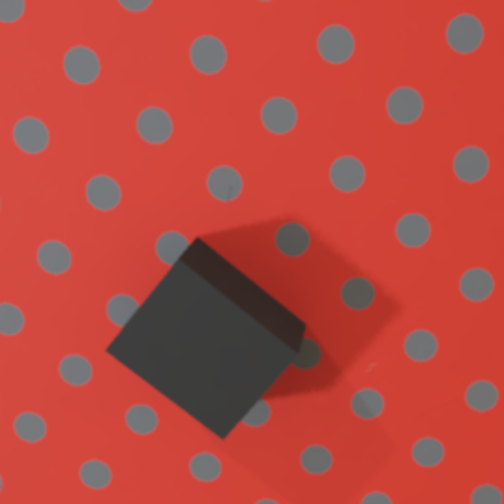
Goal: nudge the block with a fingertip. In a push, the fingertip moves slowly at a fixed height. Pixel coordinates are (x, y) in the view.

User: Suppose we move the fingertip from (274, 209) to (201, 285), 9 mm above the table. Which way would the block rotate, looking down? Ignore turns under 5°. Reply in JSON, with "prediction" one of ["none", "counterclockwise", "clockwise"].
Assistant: {"prediction": "counterclockwise"}
